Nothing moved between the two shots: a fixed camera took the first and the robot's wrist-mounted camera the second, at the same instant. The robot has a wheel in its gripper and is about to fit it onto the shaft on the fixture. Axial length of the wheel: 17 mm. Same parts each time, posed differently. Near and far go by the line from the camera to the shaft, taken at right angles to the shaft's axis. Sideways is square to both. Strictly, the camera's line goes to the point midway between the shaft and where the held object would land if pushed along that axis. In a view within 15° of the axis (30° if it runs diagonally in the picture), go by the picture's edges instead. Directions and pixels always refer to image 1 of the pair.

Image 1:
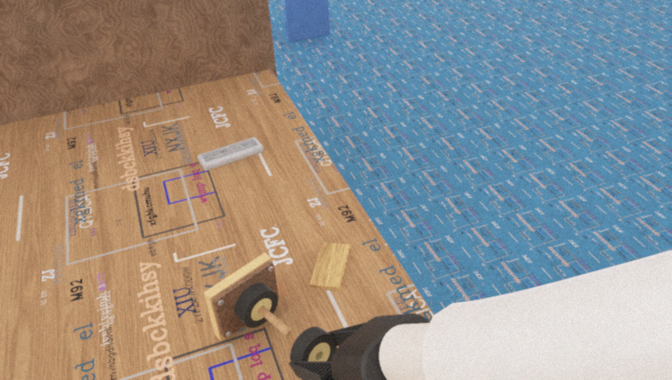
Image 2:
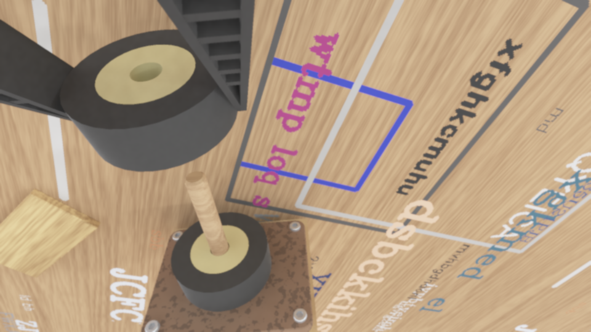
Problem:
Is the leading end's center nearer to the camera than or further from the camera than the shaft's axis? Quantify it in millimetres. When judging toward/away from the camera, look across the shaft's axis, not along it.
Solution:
3.7 mm nearer
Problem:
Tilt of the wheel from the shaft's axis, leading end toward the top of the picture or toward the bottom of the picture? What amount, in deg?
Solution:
4° down
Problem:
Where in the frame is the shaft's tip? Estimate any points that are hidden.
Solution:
[289, 333]
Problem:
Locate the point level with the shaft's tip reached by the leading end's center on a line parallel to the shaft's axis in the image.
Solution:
[288, 331]

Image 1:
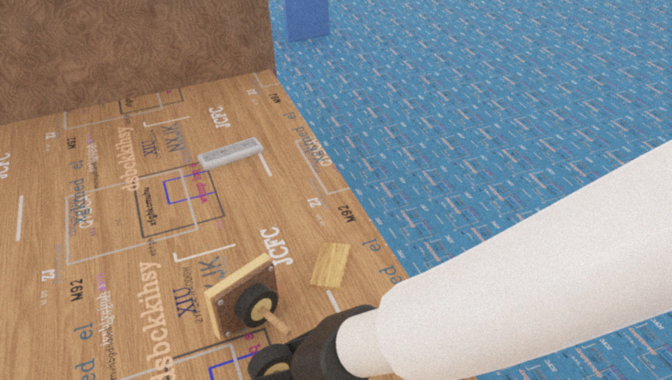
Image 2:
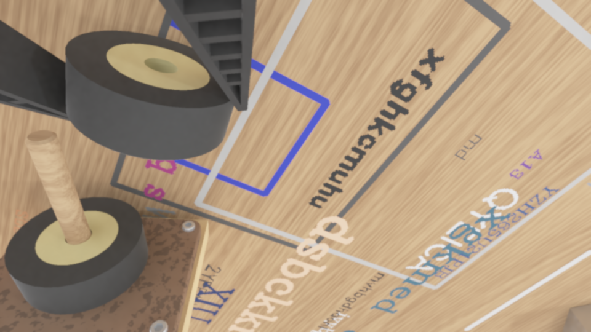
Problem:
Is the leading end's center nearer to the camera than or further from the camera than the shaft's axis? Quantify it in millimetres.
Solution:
9.2 mm nearer
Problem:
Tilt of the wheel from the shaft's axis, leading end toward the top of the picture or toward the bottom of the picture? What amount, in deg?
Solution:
13° up
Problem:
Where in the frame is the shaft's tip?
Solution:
[289, 333]
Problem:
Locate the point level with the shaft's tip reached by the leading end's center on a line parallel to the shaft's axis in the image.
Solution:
[263, 355]

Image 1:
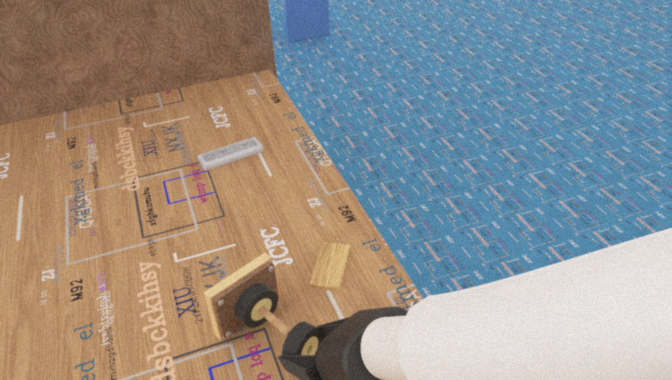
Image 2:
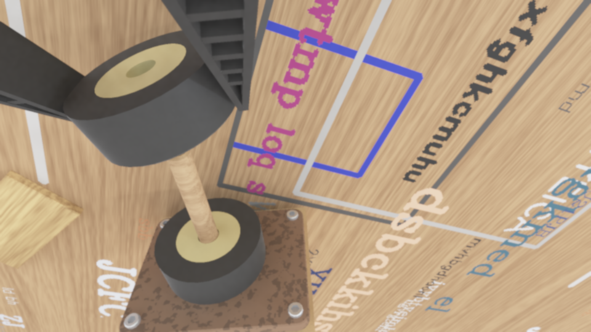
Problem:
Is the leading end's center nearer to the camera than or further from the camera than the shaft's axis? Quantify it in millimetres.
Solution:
1.2 mm nearer
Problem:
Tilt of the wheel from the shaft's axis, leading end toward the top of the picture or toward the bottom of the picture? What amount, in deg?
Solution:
13° down
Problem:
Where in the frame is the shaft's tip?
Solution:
[289, 333]
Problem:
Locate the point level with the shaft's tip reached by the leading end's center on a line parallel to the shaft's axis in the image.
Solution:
[287, 335]

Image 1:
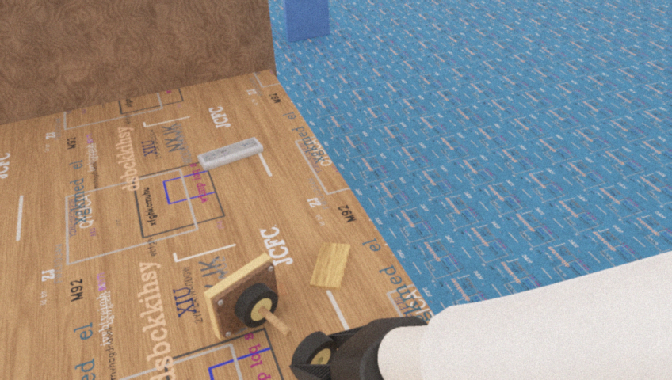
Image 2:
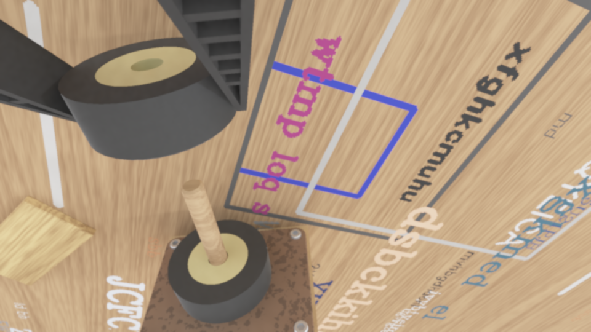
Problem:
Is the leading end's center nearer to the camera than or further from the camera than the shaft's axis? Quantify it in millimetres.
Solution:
0.0 mm
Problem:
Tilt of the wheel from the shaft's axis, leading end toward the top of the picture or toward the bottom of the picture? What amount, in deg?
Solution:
0°
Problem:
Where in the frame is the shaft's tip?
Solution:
[289, 333]
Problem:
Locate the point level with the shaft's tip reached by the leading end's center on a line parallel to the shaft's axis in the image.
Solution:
[289, 333]
